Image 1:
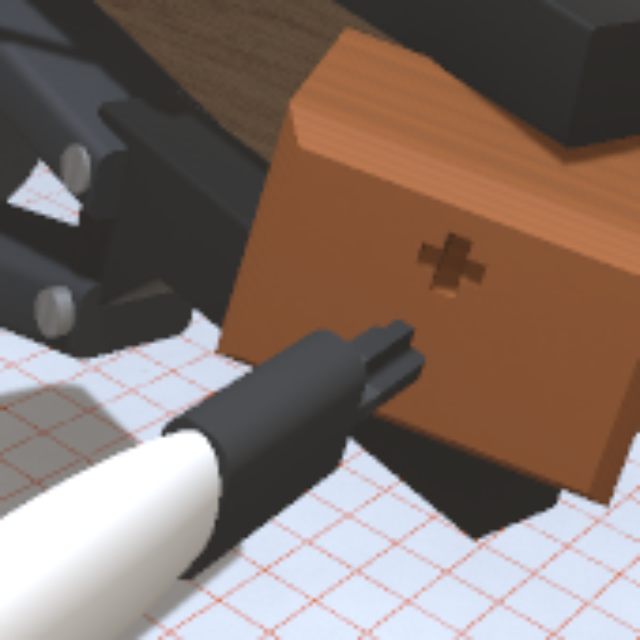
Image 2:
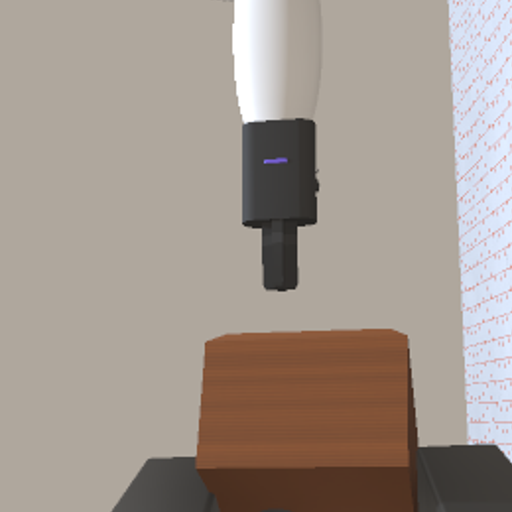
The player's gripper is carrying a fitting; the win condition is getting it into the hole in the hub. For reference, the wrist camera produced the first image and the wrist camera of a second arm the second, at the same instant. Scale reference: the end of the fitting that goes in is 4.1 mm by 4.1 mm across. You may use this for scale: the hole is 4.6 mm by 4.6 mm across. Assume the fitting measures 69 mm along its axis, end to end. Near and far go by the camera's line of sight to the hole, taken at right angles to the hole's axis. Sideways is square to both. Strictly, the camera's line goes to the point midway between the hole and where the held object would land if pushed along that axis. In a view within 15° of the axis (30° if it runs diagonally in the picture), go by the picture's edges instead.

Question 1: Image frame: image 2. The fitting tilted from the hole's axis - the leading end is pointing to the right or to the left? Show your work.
Leading end at (280, 289)
30 mm back along its center line: (277, 42)
If it were straight, that would be at (290, 87)
The difference has a component of 13.9 px to the left
At about 8.01 px/mm, that's 13.9 / 8.01 = 1.7 mm
Its tail end leans asin(1.7 / 30) = 3° that way, so its leading end points to the right
So: right

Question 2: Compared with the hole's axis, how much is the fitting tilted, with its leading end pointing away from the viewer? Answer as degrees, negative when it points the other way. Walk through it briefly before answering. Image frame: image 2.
Leading end at (280, 289)
30 mm back along its center line: (277, 42)
If it were straight, that would be at (290, 87)
The difference has a component of 56.4 px toward the viewer
At about 5.41 px/mm, that's 56.4 / 5.41 = 10.4 mm
Its tail end leans asin(10.4 / 30) = 20° that way, so its leading end points away from the viewer
So: 20

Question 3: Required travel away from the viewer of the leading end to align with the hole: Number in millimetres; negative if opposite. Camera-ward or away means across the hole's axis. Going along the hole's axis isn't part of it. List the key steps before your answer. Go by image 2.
Image 2: leading end at (280, 289), hole at (284, 383)
Image 1: leading end at (401, 348), hole at (451, 265)
Let g be the gap along the axis, d the offset away from image 2's camera, and s the offset to the right in image 2
s ≈ -0.9 mm
In image 2 it looks 11.1 mm out along the axis: 0.9 g - 0.43 d = 11.1
In image 1 it looks -0.7 mm across the axis (right is positive): 0.97 d + 0.24 s = -0.7
Solving: g = 12.1 mm, d = -0.5 mm
So: 0.5

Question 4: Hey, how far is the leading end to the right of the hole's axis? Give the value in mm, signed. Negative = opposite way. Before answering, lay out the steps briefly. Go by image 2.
Leading end at (280, 289), hole at (284, 383)
Gap along the axis ≈ 12.0 mm
Pushed straight in, it lands at (275, 380)
Its miss has a component of 8.2 px to the left
Scale that way ≈ 8.75 px/mm
Offset = 8.2 / 8.75 = 0.9 mm
So: -0.9
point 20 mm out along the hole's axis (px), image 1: (373, 443)
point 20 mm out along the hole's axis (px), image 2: (290, 234)
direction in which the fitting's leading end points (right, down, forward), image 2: [0.01, 1.00, -0.08]
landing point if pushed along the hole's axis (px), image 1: (445, 251)

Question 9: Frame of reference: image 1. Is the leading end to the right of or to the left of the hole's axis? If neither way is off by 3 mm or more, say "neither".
neither

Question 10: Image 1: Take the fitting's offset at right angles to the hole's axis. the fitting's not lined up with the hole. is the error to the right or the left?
to the left
